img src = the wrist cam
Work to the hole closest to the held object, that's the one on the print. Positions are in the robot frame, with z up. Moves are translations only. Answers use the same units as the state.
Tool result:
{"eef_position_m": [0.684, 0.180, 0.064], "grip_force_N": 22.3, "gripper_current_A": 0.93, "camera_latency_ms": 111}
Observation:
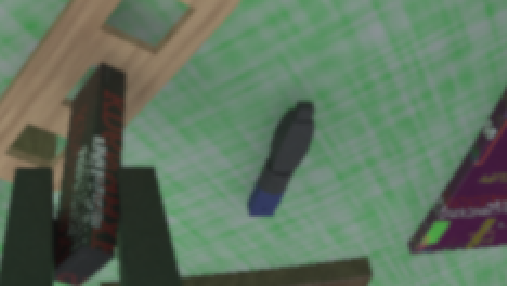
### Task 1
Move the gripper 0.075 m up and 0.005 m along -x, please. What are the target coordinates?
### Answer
[0.679, 0.180, 0.139]
